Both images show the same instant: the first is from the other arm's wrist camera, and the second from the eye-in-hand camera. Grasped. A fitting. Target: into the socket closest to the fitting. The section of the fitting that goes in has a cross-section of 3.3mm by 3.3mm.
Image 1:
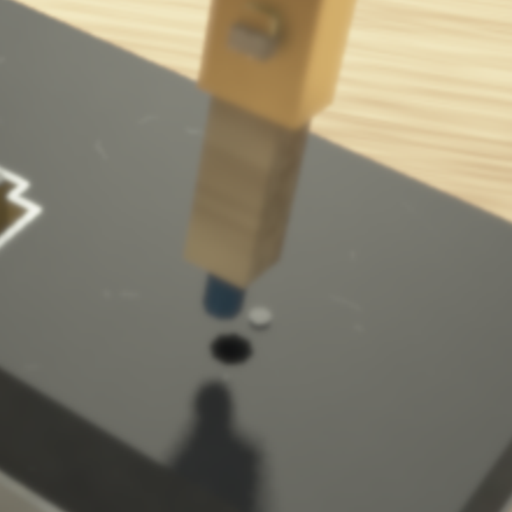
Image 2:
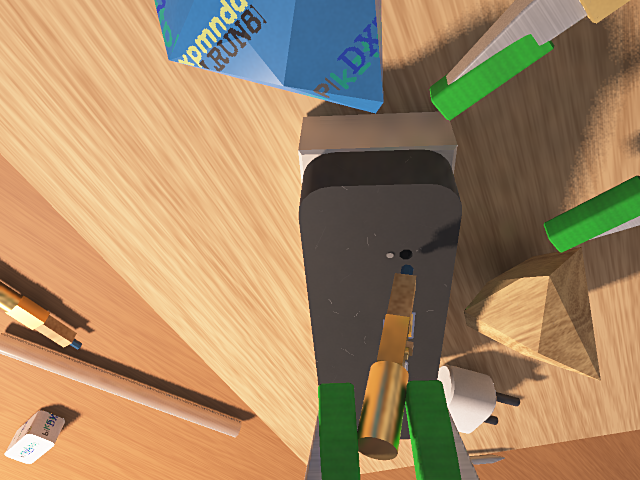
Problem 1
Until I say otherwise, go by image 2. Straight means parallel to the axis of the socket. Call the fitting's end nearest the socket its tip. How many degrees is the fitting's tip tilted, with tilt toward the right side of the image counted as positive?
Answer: 12°

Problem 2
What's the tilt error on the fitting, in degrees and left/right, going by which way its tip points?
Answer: 12° right

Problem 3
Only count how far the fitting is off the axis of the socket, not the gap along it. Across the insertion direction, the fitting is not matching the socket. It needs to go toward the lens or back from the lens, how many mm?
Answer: Toward the lens, 1.3 mm.

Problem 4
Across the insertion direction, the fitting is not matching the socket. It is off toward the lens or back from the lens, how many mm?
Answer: Back from the lens, 1.3 mm.
